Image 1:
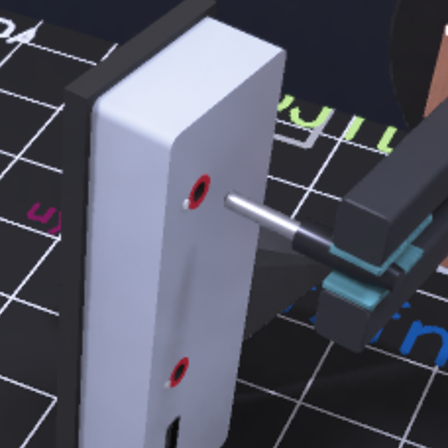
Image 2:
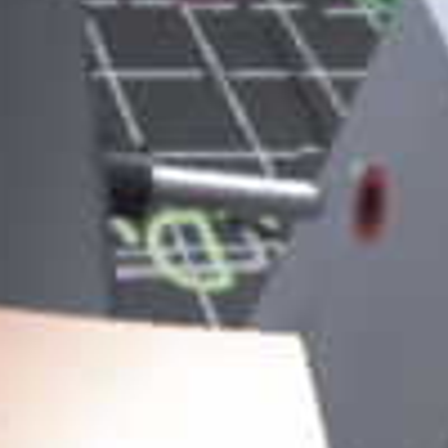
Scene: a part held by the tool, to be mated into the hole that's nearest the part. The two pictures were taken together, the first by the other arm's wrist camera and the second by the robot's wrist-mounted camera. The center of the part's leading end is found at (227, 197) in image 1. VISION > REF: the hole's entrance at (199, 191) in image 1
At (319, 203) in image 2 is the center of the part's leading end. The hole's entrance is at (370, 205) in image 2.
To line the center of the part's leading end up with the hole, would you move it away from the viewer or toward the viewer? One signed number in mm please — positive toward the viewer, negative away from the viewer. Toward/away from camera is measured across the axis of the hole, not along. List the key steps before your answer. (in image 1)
Image 1: leading end at (227, 197), hole at (199, 191)
Image 2: leading end at (319, 203), hole at (370, 205)
Let g be the gap along the axis, d the offset away from image 1's camera, and s the offset downward in image 1
s ≈ -1.4 mm
In image 1 it looks 5.8 mm out along the axis: 0.92 g + 0.4 d = 5.8
In image 2 it looks 0.3 mm across the axis (down is positive): 0.99 d + 0.11 s = 0.3
Solving: g = 6.1 mm, d = 0.5 mm
Answer: 0.5

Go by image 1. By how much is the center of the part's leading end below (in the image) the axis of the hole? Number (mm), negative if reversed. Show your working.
Leading end at (227, 197), hole at (199, 191)
Gap along the axis ≈ 6.2 mm
Pushed straight in, it lands at (202, 186)
Its miss has a component of 6.9 px toward the top of the picture
Scale that way ≈ 4.87 px/mm
Offset = 6.9 / 4.87 = 1.4 mm
Answer: -1.4
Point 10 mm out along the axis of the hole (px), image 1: (239, 211)
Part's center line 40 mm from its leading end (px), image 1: (396, 279)
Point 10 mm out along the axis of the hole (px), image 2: (278, 196)
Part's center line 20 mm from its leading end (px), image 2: (122, 181)
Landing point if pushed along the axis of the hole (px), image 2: (376, 208)
